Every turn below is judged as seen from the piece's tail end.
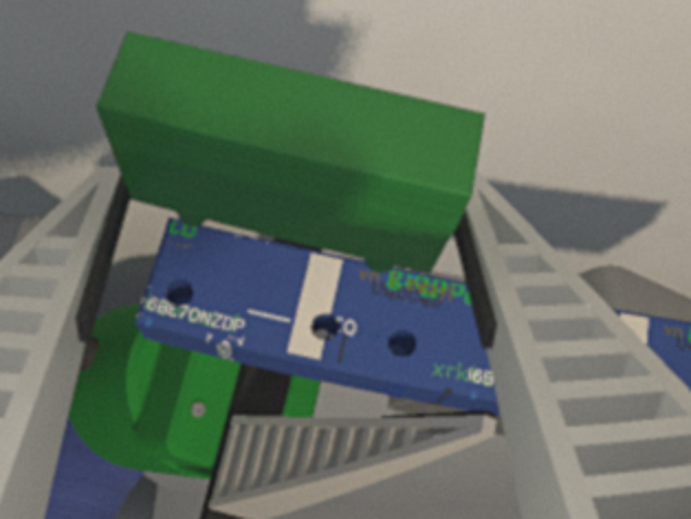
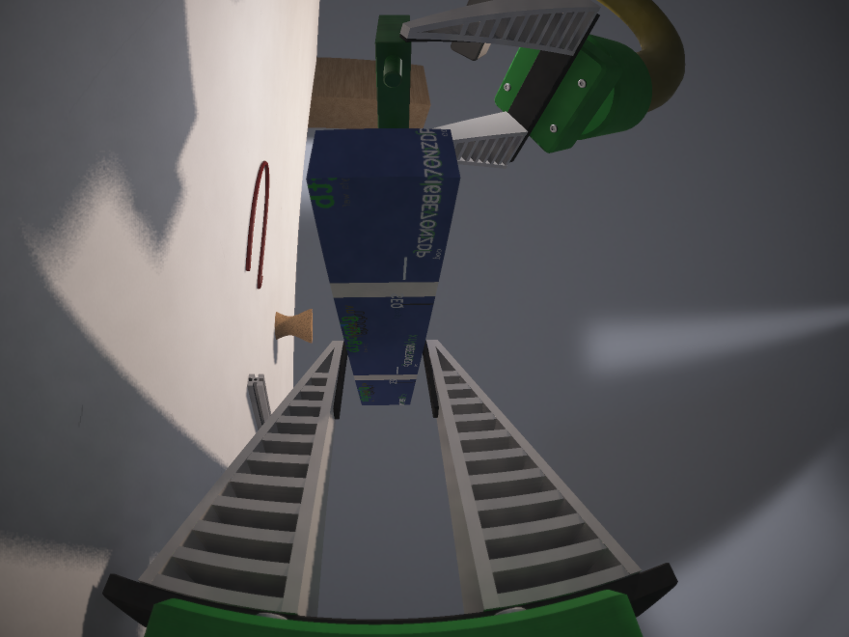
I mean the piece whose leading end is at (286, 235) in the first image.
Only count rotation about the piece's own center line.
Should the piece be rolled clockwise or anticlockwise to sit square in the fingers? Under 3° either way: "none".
Anticlockwise
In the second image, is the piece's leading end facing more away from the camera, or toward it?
Toward
